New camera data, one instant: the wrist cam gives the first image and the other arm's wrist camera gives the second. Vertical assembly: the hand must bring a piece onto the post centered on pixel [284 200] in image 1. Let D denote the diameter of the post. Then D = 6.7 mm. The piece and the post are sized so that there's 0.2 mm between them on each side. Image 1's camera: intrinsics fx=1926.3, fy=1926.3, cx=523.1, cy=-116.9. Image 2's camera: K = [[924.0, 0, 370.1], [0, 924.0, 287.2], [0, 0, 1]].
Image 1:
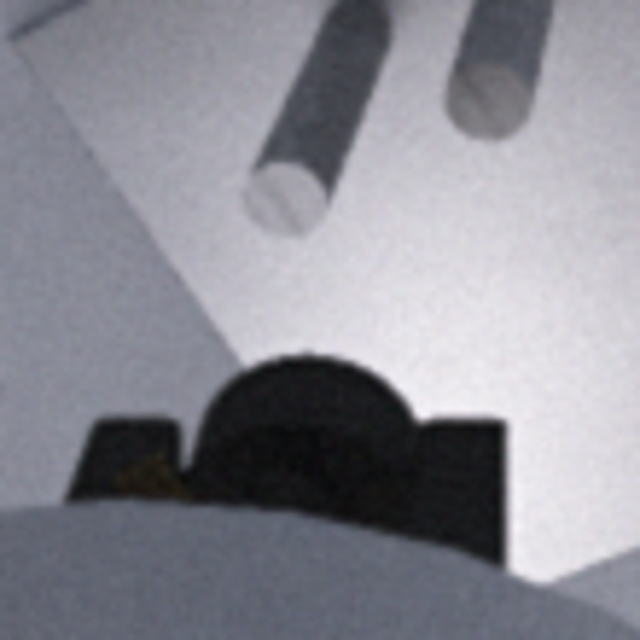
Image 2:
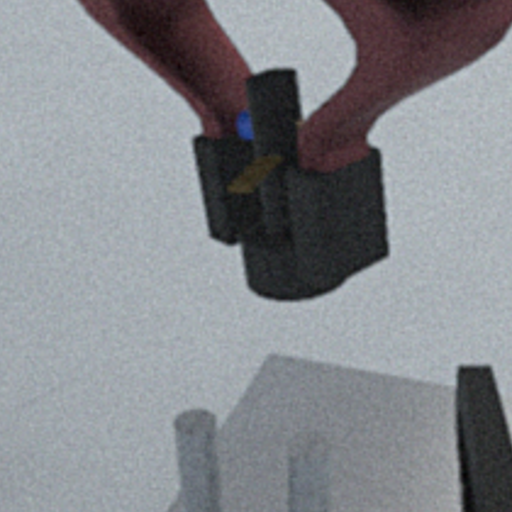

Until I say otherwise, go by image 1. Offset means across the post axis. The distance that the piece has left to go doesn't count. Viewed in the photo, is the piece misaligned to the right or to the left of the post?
Right
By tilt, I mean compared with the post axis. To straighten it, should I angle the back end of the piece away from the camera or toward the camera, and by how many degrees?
Away from the camera, 5.0 degrees
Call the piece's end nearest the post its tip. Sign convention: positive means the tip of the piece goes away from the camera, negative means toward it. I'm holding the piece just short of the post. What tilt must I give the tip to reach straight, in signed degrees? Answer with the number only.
-5.0
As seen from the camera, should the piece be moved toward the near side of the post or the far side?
near
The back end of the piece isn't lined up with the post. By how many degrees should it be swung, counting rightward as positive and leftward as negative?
-4.5°
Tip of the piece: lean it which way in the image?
Right
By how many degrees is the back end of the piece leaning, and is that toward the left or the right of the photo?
4.5°, toward the right.
